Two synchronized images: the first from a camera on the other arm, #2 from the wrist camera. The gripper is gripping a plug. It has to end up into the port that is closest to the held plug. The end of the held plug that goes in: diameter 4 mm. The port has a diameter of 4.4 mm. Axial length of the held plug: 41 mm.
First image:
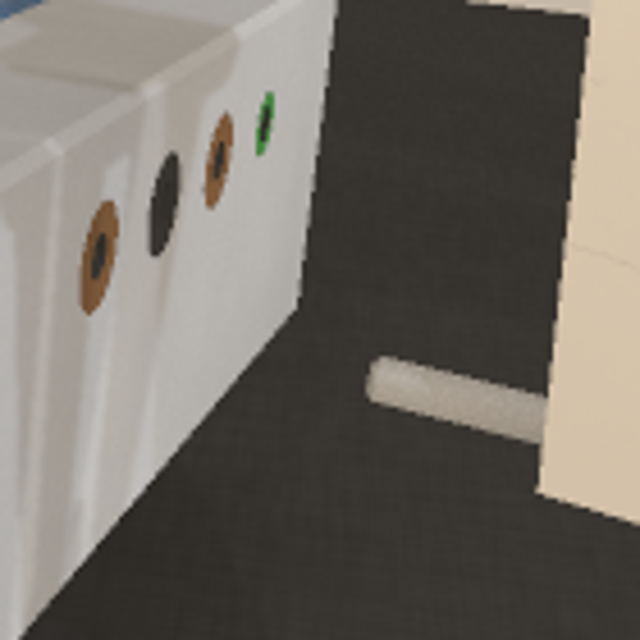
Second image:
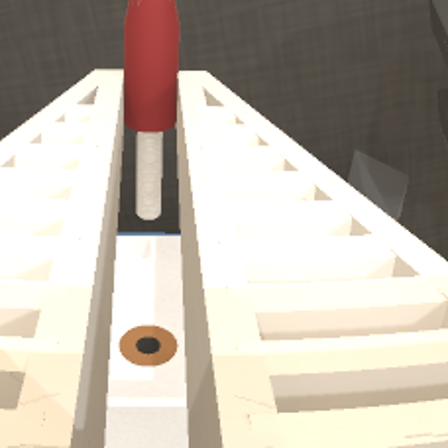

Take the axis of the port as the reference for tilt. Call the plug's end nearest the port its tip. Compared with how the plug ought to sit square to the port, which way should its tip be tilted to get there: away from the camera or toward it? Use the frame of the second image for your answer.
Away from the camera

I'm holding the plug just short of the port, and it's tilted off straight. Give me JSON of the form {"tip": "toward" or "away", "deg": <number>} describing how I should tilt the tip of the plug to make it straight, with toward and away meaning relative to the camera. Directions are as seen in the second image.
{"tip": "away", "deg": 3.3}

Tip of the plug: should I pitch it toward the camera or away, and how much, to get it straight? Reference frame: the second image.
Away, 3.3°

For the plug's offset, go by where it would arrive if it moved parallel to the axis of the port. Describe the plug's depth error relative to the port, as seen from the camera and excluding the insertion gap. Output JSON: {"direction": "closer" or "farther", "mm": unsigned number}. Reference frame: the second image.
{"direction": "farther", "mm": 6}

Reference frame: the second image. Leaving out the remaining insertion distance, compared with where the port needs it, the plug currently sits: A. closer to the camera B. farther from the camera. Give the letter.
B
